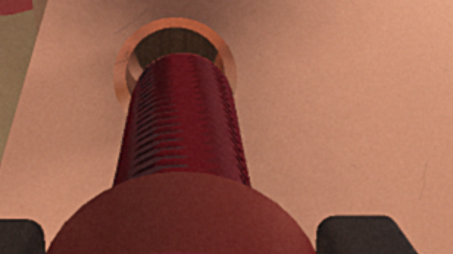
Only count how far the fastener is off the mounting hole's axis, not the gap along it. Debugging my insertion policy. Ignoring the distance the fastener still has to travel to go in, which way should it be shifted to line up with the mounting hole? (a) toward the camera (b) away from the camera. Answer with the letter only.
a
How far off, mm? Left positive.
-1.2 mm
